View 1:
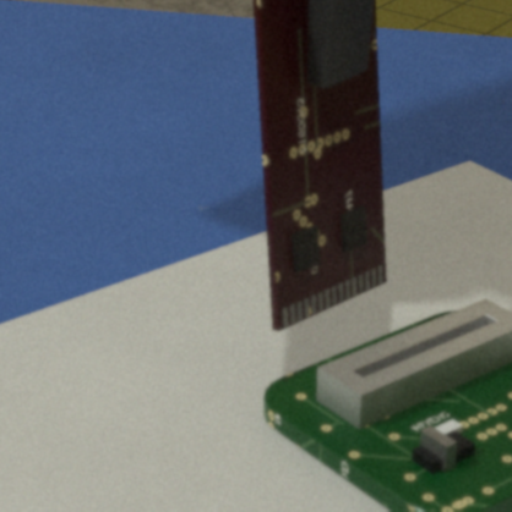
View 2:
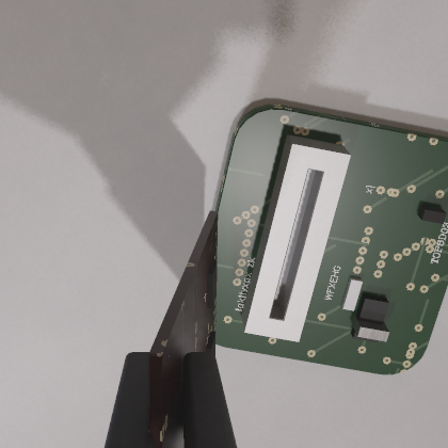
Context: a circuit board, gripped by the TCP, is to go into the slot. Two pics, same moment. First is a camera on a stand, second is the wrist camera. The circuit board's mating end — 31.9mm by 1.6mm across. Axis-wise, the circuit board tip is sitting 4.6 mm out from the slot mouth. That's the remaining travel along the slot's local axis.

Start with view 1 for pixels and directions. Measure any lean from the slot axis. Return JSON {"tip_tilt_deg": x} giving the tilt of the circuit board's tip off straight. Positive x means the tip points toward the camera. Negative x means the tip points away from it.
{"tip_tilt_deg": 10}
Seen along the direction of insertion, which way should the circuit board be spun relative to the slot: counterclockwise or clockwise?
It should be spun clockwise.
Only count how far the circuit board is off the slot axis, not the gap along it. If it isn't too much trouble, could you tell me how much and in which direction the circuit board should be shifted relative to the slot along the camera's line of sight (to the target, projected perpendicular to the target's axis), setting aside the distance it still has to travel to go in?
5 mm toward the camera
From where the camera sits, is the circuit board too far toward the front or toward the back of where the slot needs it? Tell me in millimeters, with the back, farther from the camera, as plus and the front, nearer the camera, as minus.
+5 mm
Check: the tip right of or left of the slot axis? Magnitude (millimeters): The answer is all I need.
left, 18 mm
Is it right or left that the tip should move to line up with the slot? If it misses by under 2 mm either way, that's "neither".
right
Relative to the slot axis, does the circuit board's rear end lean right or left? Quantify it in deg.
left, 5 degrees
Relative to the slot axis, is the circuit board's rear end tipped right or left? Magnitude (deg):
left, 5 degrees
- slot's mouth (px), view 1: [426, 344]
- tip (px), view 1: [331, 306]
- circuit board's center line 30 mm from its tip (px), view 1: [323, 149]
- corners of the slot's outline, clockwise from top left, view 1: [352, 369], [485, 314], [496, 320], [363, 376]
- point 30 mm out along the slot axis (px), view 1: [435, 198]
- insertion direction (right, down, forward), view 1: [-0.01, 0.89, 0.45]
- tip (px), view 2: [212, 287]
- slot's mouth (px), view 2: [295, 247]
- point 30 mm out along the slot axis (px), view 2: [324, 319]
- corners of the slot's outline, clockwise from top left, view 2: [308, 169], [323, 172], [283, 320], [269, 317]
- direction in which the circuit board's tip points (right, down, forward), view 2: [0.16, -0.20, 0.97]
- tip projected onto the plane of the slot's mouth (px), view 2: [211, 277]
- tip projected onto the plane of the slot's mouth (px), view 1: [330, 327]
